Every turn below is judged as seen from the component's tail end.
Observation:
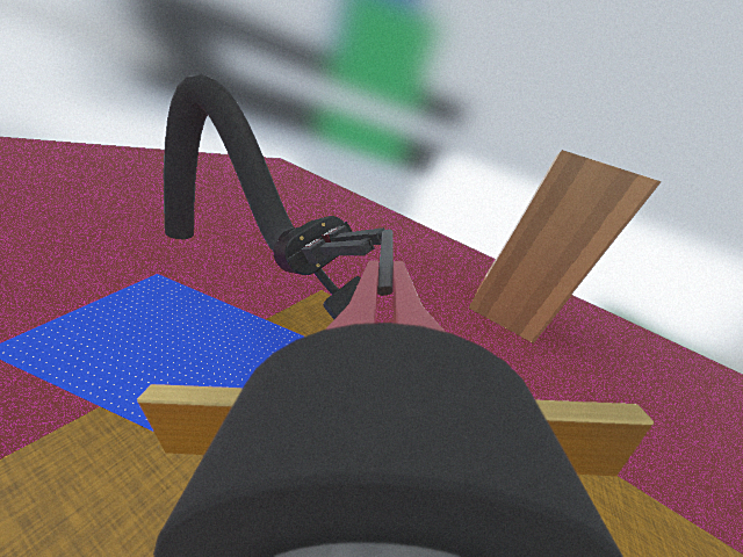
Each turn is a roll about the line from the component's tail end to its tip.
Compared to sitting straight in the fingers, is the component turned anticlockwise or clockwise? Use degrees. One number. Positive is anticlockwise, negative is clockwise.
+13
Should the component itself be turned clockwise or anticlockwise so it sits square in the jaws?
Clockwise
